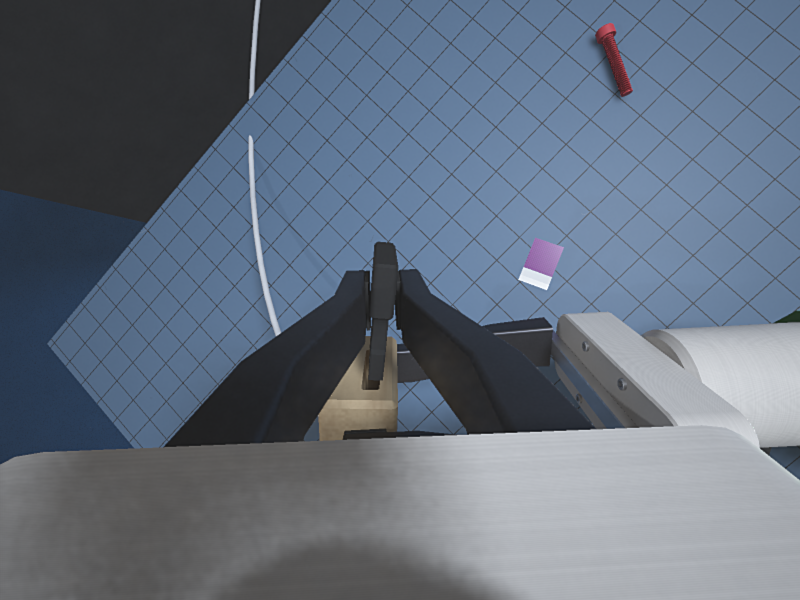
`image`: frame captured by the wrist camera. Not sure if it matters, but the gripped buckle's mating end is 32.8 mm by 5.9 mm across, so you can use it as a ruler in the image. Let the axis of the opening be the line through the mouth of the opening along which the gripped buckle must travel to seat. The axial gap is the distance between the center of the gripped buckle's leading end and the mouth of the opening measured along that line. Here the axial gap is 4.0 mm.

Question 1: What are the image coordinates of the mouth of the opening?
[372, 368]
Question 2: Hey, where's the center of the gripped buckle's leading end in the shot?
[375, 361]
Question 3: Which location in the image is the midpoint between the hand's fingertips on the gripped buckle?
[382, 292]
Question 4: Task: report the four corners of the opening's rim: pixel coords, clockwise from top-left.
[366, 349], [381, 349], [379, 390], [361, 389]
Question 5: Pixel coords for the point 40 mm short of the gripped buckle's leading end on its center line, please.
[383, 272]
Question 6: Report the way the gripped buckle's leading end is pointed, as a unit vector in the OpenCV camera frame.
[-0.10, 0.93, 0.35]
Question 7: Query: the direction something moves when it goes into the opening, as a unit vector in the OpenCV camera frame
[-0.04, 0.94, 0.35]
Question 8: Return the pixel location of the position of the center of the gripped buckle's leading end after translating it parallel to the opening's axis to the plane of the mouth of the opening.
[375, 370]
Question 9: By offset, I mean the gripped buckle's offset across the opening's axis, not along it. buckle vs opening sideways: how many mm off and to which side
1.5 mm, right
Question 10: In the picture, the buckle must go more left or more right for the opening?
More left
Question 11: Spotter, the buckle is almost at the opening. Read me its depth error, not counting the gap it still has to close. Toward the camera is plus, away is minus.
+1.6 mm
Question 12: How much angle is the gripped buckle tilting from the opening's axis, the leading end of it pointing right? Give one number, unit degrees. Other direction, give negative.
-4
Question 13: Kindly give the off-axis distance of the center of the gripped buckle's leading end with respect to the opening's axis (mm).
2.2 mm
